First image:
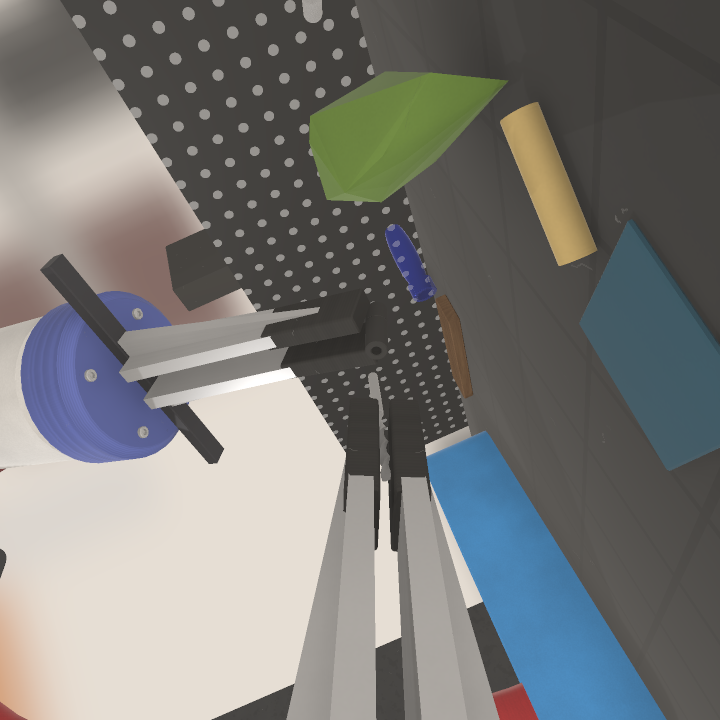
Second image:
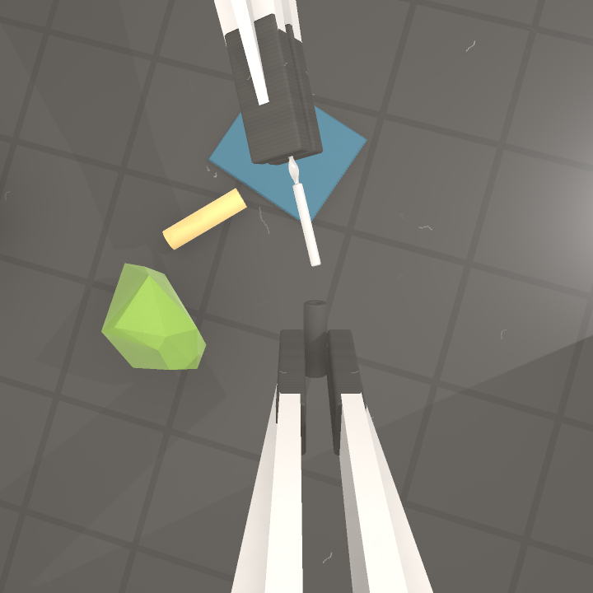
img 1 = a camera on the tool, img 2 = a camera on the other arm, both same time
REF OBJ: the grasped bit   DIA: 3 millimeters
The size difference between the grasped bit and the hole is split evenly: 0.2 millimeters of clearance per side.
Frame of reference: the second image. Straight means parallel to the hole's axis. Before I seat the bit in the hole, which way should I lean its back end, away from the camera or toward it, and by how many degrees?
Toward the camera, by 9 degrees.
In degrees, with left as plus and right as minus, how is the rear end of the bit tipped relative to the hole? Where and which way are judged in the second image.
+14°
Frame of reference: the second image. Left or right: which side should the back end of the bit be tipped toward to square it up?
Right
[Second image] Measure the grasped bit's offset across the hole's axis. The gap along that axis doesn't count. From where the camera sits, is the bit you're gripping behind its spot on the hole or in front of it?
In front
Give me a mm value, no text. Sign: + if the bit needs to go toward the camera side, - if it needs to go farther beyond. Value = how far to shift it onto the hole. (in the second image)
-1.3
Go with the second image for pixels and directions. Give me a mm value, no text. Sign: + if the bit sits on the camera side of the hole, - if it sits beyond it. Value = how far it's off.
1.3
